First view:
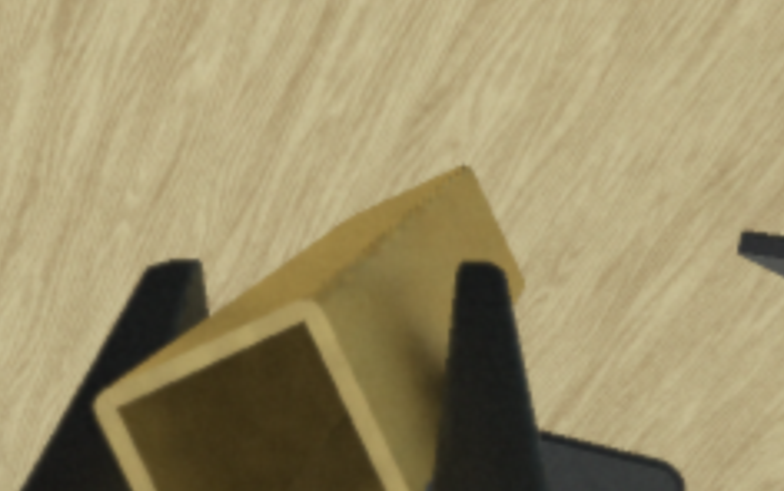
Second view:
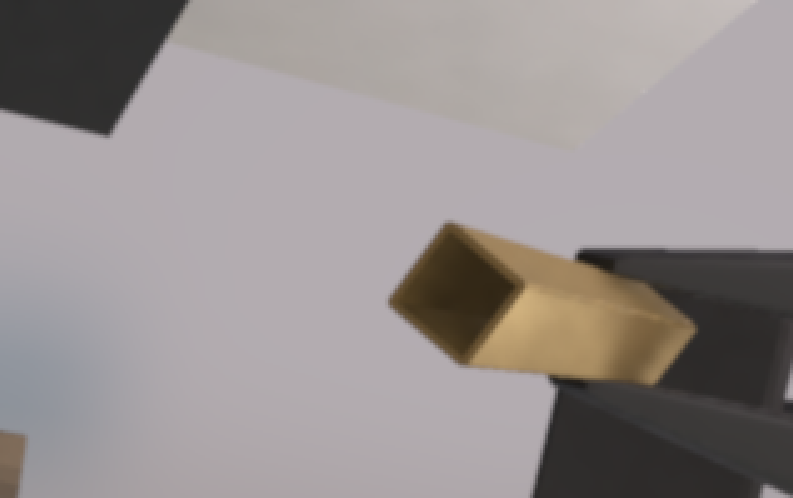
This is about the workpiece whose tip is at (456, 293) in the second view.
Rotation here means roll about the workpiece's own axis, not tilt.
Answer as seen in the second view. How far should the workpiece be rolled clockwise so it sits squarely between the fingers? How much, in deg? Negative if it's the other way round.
-25
